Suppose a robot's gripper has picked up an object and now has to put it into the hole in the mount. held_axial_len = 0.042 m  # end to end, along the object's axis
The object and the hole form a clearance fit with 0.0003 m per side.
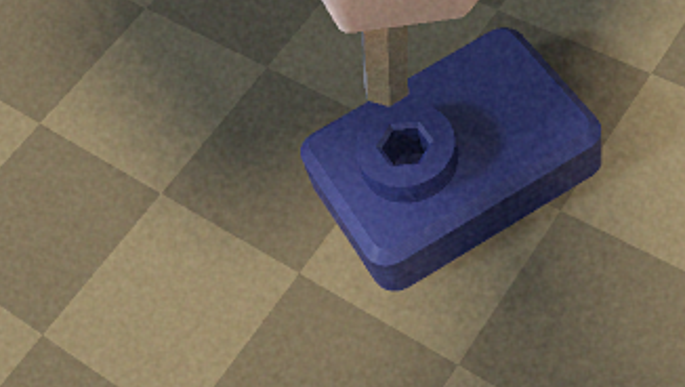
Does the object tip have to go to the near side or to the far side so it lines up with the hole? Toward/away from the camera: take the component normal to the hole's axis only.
far side

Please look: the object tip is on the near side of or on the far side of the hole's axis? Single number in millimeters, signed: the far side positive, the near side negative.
-1.7

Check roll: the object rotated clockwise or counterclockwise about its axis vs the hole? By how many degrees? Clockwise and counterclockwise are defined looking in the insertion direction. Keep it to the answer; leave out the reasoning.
20.3° clockwise

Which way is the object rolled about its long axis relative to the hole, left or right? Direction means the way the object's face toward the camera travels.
left

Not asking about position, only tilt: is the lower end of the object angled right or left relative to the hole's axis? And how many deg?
8.8° left

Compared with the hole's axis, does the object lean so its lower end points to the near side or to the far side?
near side

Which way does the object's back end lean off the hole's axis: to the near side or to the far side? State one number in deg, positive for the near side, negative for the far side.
-3.8
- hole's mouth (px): (404, 143)
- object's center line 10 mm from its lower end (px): (384, 41)
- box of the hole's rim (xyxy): [382, 125, 427, 162]
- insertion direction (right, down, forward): [0.17, 0.57, 0.80]
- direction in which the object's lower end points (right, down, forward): [0.04, 0.65, 0.76]
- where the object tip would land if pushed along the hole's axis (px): (403, 153)
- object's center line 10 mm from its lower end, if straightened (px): (374, 47)
